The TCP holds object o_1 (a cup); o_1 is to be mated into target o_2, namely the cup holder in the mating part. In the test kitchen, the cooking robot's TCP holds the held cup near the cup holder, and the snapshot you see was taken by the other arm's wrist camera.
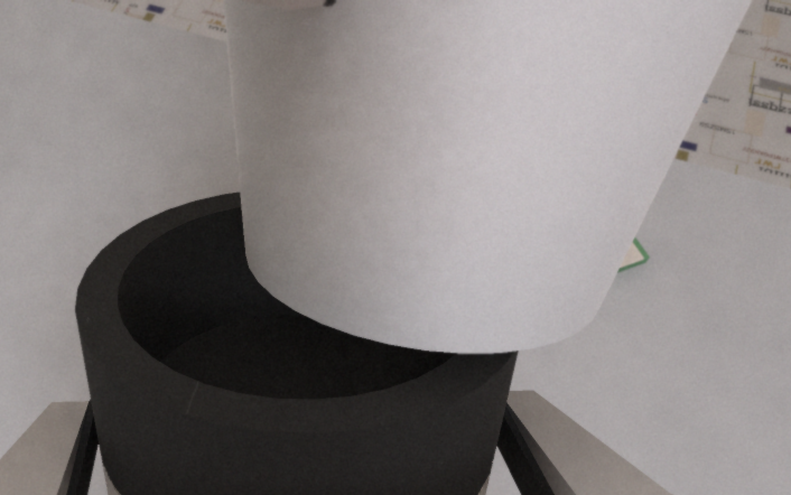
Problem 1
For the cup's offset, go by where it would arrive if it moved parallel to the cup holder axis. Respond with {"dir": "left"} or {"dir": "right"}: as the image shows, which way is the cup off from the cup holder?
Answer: {"dir": "right"}
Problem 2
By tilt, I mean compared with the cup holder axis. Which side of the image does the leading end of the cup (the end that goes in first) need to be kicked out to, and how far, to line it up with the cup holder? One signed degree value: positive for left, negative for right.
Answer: -3°
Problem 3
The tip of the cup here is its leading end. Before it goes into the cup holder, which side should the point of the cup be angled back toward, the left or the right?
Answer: It should be angled back toward the right.
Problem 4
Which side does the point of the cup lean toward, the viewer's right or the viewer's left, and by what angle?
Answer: The viewer's left, 3°
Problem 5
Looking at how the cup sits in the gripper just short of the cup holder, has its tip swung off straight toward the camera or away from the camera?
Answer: Its tip has swung 6° toward the camera.
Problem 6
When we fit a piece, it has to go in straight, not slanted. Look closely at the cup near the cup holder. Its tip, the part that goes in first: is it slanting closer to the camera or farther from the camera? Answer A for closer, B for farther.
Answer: A
